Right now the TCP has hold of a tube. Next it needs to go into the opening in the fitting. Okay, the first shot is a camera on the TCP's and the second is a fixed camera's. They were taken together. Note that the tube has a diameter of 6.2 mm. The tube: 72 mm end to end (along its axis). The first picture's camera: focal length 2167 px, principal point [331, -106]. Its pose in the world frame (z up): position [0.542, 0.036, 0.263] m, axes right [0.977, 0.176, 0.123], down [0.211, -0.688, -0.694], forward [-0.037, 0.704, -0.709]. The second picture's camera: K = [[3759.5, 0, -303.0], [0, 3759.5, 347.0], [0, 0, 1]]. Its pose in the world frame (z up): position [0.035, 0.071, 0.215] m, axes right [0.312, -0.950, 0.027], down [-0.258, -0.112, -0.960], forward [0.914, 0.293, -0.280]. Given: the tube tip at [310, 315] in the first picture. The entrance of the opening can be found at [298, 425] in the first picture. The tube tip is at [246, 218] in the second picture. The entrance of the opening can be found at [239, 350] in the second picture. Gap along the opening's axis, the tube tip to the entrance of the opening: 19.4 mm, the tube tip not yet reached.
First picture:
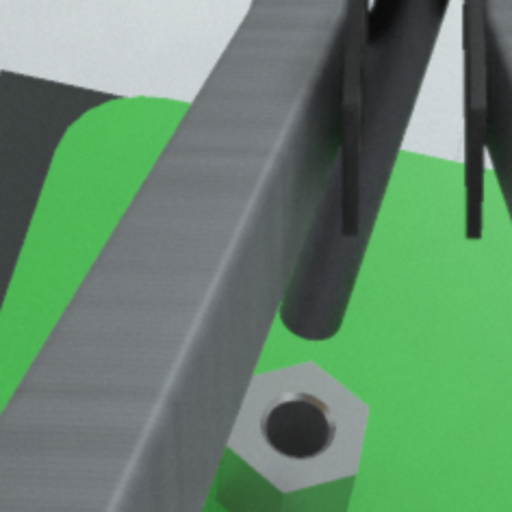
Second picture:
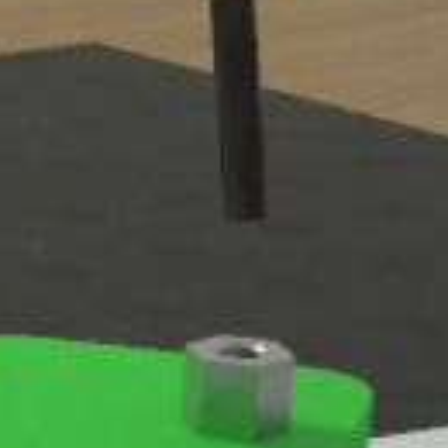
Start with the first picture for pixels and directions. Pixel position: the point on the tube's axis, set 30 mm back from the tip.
[382, 90]

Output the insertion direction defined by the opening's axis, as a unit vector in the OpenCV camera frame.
[-0.12, 0.69, 0.71]

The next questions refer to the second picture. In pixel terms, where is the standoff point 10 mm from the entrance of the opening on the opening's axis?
[244, 281]

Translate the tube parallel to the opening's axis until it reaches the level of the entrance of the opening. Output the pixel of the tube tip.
[237, 352]

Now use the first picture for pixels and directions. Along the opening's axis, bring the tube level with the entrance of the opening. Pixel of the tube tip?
[288, 421]

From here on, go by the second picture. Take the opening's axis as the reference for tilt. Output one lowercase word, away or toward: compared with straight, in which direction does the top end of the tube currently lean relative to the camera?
away

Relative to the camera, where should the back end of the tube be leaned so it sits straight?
Toward the camera

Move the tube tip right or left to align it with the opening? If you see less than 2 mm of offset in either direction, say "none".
none

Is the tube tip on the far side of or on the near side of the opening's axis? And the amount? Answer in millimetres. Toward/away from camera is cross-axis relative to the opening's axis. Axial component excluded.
near side, 1 mm

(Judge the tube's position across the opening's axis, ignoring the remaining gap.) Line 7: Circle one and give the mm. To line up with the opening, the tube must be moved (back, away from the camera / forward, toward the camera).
Back, away from the camera, 1 mm
